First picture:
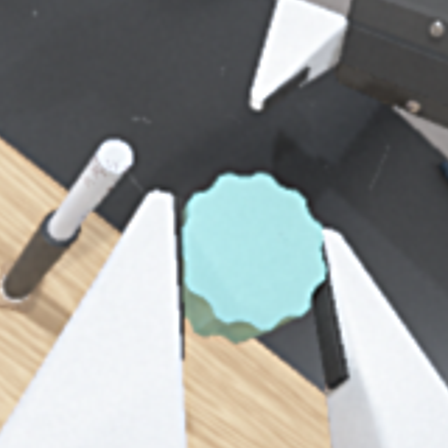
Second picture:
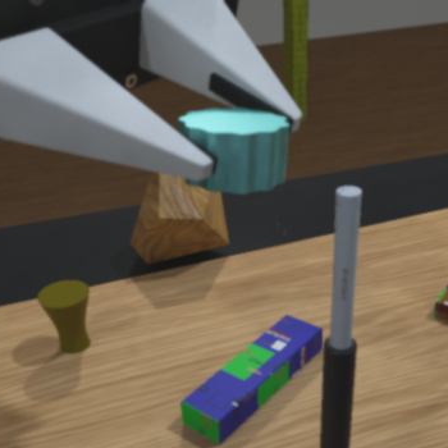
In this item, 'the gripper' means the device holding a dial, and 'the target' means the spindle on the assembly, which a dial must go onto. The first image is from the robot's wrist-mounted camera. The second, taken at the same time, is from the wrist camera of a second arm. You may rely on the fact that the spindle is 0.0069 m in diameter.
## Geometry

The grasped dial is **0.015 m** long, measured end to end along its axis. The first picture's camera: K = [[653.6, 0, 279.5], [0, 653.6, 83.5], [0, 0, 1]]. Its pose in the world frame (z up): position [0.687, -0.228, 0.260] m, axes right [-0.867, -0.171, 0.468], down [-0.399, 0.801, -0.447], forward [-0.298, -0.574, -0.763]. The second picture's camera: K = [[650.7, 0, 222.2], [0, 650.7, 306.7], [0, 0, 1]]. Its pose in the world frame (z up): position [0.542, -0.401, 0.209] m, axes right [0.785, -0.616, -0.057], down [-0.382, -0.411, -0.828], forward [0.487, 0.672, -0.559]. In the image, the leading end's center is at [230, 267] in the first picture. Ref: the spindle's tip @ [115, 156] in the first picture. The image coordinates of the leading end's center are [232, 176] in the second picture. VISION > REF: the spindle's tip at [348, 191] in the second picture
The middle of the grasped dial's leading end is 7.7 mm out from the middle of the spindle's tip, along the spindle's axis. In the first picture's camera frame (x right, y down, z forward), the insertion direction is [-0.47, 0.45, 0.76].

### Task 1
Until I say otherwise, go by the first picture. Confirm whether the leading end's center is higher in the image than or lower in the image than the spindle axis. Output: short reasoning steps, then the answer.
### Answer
Leading end at [230, 267], spindle at [115, 156]
Gap along the axis ≈ 7.7 mm
Pushed straight on, it lands at [215, 276]
Its miss has a component of 103.0 px down in the image
Scale that way ≈ 4.67 px/mm
Offset = 103.0 / 4.67 = 22.1 mm
So: lower

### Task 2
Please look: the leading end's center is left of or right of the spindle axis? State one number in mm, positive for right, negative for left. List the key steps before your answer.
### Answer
Leading end at [230, 267], spindle at [115, 156]
Gap along the axis ≈ 7.7 mm
Pushed straight on, it lands at [215, 276]
Its miss has a component of 110.2 px right
Scale that way ≈ 4.66 px/mm
Offset = 110.2 / 4.66 = 23.6 mm
So: +23.6

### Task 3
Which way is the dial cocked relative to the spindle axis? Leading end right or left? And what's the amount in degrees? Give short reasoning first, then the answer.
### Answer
Leading end at [230, 267]
10 mm back along its center line: [246, 254]
If it were straight, that would be at [252, 255]
The difference has a component of 5.9 px left
At about 4.92 px/mm, that's 5.9 / 4.92 = 1.2 mm
Its rear end leans asin(1.2 / 10) = 7° that way, so its leading end points right
So: right, 7 degrees

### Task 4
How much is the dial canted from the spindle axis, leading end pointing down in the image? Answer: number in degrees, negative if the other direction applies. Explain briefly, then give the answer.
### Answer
Leading end at [230, 267]
10 mm back along its center line: [246, 254]
If it were straight, that would be at [252, 255]
The difference has a component of 0.5 px up in the image
At about 5.37 px/mm, that's 0.5 / 5.37 = 0.1 mm
Its rear end leans asin(0.1 / 10) = 1° that way, so its leading end points down in the image
So: +1
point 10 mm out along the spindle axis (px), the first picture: [129, 137]
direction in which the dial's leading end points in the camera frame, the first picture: [-0.36, 0.48, 0.80]
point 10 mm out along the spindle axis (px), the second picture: [350, 156]
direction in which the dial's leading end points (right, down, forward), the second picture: [-0.03, 0.87, 0.49]
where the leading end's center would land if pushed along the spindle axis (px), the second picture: [233, 202]

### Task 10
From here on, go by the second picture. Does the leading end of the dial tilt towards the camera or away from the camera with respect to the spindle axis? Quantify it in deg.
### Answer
towards, 5 degrees

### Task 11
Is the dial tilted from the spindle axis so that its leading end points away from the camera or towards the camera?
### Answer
towards
